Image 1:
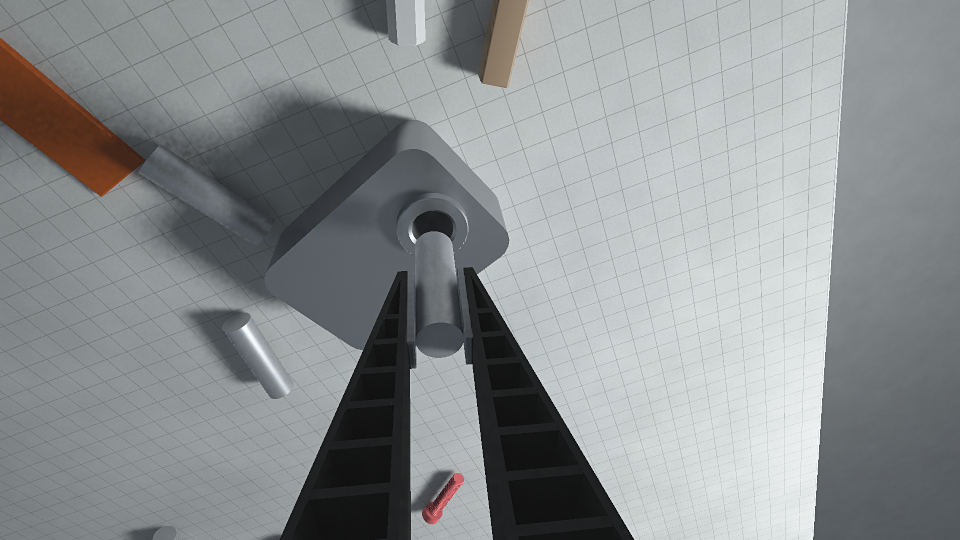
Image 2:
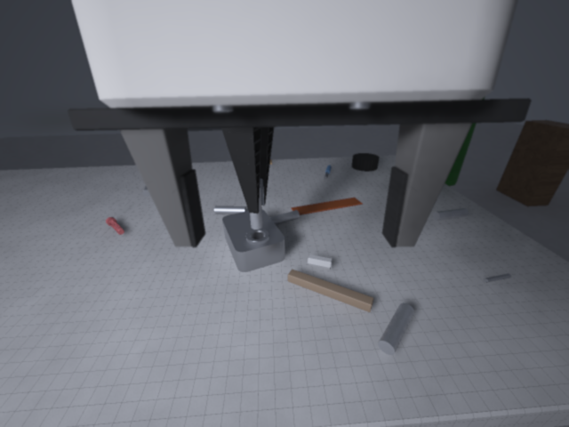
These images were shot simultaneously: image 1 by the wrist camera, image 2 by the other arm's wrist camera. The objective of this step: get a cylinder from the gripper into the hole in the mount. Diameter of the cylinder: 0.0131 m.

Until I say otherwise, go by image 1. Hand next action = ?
It's lined up and straight, so slide it straight in.
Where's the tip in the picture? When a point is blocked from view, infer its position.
(433, 247)
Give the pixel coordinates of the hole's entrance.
(432, 230)
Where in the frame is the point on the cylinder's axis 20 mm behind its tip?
(436, 281)
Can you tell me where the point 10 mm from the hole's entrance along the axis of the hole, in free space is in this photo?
(433, 245)
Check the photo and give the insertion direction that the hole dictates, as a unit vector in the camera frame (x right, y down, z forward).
[-0.11, -0.58, 0.81]
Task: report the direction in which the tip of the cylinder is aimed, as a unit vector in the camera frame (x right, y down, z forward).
[-0.11, -0.57, 0.81]
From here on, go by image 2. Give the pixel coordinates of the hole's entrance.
(257, 234)
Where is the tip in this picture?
(256, 226)
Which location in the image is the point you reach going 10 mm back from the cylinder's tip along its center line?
(256, 218)
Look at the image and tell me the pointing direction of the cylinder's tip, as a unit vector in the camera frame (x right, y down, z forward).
[0.01, 0.87, 0.50]
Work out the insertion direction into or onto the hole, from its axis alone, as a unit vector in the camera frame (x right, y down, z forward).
[0.02, 0.87, 0.49]
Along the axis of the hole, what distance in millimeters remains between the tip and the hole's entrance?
11 mm
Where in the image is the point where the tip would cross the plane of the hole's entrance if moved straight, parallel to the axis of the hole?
(257, 234)
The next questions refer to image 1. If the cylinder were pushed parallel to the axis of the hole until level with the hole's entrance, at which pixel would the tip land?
(432, 230)
